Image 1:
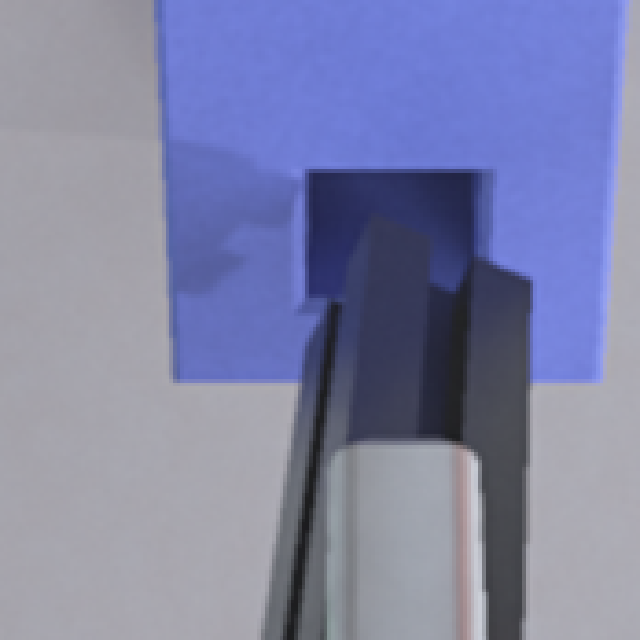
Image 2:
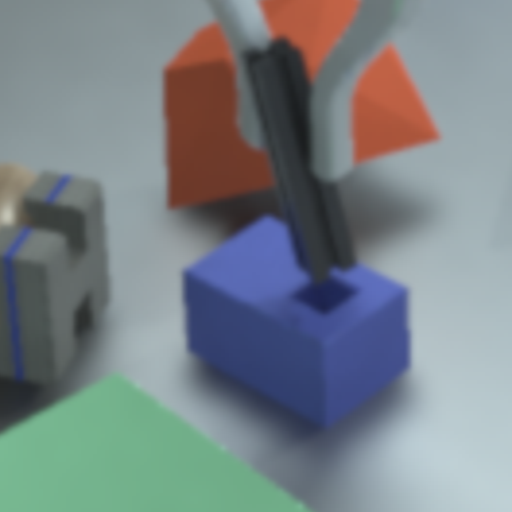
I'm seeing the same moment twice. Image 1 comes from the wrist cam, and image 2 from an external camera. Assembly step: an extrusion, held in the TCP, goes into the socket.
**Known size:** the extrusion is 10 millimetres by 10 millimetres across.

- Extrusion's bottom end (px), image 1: [418, 313]
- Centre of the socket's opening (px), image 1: [391, 243]
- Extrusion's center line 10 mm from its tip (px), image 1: [408, 423]
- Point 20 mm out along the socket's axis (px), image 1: [393, 520]
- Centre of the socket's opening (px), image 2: [323, 291]
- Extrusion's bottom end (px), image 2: [327, 266]
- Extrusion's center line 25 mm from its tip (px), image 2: [300, 163]
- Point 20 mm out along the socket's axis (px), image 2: [320, 212]
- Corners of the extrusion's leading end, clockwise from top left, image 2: [296, 266], [338, 248], [358, 266], [315, 285]
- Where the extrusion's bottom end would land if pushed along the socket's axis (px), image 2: [327, 288]
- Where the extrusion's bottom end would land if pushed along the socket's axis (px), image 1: [417, 242]
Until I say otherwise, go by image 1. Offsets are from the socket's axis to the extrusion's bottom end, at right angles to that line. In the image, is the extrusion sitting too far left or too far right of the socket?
Right
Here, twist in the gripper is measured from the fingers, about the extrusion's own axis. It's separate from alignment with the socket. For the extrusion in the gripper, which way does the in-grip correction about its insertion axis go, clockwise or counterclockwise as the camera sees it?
counterclockwise
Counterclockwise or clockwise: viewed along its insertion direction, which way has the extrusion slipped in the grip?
It has slipped clockwise in the grip.
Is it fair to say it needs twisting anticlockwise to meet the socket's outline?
Yes
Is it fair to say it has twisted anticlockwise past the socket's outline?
No
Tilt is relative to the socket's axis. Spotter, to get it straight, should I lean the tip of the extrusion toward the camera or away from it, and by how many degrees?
Toward the camera, 11°
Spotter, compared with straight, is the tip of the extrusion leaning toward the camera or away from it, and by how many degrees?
Away from the camera, 11°
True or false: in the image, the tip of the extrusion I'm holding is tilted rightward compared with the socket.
True
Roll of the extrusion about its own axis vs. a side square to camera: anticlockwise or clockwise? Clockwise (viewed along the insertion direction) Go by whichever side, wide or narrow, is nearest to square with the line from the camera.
Clockwise
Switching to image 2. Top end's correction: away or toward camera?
toward
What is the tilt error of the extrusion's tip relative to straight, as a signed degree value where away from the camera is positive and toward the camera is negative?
-5°
